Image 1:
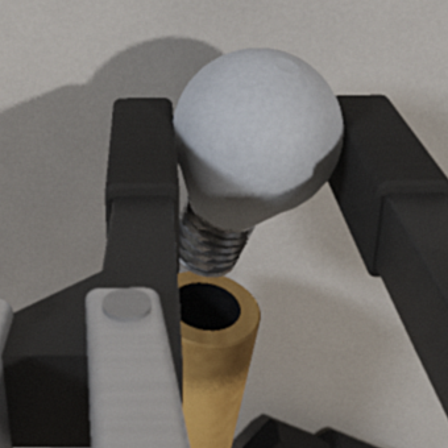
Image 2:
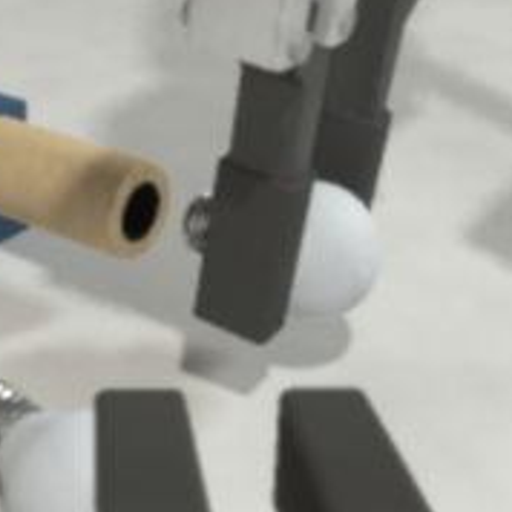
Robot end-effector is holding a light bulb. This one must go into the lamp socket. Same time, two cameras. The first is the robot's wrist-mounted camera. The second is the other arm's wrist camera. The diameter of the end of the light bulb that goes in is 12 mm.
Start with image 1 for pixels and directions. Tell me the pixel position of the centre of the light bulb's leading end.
(203, 251)
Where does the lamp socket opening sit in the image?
(205, 305)
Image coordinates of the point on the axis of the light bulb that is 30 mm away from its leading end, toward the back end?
(264, 115)
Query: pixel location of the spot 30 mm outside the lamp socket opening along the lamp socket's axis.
(231, 163)
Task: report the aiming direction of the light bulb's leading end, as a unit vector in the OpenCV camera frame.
[-0.24, 0.72, 0.65]
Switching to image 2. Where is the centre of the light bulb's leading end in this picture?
(202, 222)
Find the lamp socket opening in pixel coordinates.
(140, 212)
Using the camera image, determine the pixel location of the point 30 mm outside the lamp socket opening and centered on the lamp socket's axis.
(272, 259)
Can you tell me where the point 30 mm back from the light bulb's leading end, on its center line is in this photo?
(325, 256)
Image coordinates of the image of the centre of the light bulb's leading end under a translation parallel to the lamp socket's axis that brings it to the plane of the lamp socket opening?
(148, 203)
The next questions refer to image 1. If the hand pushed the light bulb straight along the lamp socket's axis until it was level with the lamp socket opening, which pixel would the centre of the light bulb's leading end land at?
(193, 309)
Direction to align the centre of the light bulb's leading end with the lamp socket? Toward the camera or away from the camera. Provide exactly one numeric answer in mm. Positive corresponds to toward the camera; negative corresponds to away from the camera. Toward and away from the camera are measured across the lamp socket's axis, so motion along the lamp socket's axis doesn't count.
-1.5
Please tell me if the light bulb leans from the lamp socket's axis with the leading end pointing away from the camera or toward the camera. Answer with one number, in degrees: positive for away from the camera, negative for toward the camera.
8
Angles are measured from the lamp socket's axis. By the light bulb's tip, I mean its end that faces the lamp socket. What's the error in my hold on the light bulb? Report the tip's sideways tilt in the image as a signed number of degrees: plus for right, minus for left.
-10°
